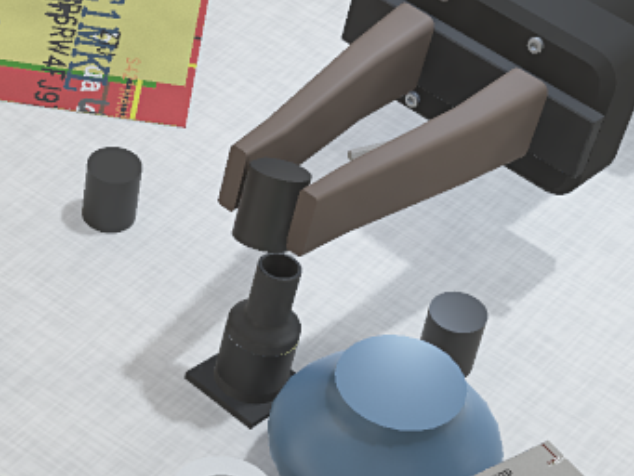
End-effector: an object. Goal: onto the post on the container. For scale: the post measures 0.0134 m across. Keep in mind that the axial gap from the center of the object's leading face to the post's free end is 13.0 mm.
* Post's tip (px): (280, 266)
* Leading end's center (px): (261, 240)
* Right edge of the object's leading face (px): (292, 248)
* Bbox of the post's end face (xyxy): [257, 251, 302, 280]
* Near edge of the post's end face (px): (276, 279)
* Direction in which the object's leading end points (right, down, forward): [-0.19, 0.87, 0.46]
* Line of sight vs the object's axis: 70 degrees
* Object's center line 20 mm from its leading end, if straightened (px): (275, 186)
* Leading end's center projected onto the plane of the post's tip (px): (252, 274)
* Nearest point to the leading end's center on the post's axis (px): (289, 232)
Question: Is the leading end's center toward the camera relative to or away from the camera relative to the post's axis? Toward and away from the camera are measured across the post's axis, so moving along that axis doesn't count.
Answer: Toward
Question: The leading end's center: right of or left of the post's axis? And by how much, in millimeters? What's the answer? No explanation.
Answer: Left, 7.1 mm
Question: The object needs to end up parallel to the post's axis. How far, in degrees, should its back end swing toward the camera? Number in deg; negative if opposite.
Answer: 18
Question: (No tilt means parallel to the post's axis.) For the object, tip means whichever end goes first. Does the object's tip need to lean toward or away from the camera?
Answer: It needs to lean away from the camera.
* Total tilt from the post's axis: 18 degrees
